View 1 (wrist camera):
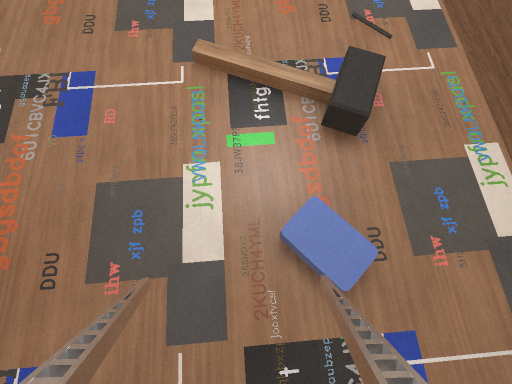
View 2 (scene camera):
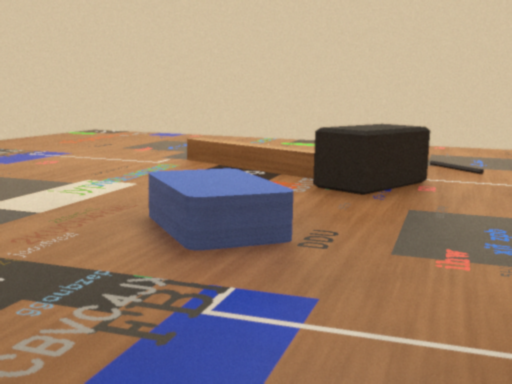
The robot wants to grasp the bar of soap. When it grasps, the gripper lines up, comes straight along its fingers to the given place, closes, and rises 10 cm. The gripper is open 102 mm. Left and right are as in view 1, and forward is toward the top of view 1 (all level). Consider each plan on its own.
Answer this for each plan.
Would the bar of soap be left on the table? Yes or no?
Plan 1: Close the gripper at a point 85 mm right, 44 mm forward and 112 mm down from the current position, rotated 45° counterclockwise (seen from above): No
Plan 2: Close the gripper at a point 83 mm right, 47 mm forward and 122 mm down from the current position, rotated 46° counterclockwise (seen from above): No
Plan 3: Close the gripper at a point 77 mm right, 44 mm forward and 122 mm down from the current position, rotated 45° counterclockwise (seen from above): No
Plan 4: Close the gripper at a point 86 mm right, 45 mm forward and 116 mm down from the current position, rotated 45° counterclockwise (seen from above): No
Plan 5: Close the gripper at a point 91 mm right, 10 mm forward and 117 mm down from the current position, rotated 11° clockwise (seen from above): Yes
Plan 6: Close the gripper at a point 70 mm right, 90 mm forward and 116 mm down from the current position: Yes
